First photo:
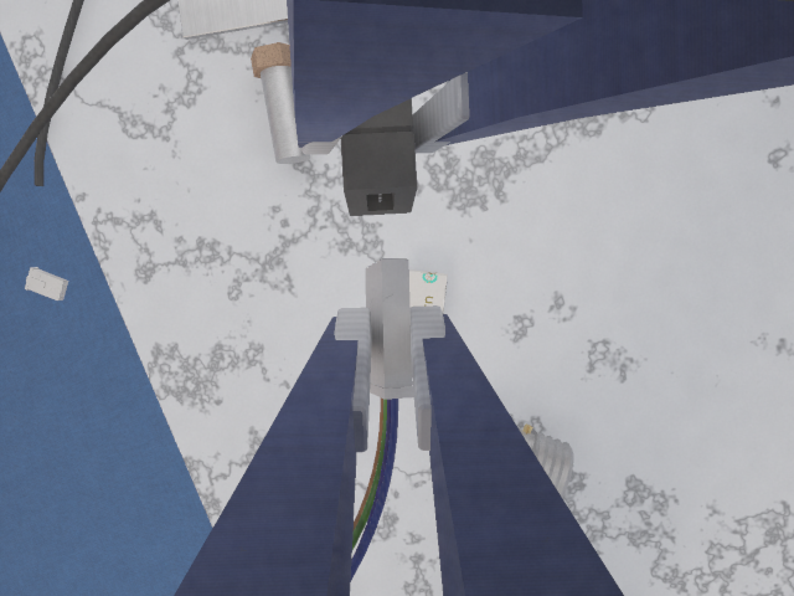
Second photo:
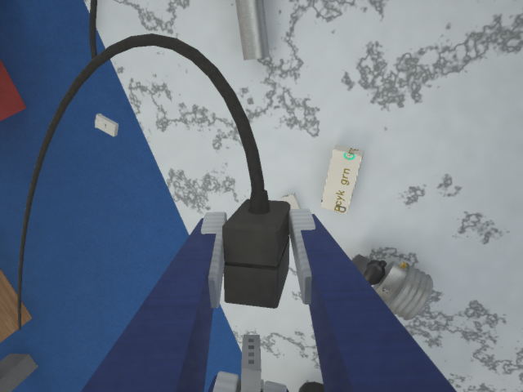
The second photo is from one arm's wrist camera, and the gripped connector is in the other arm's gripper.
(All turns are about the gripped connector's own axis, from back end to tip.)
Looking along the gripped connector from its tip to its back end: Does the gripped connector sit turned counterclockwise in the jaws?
yes
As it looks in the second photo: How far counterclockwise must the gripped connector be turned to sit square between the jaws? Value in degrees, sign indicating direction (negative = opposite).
-15
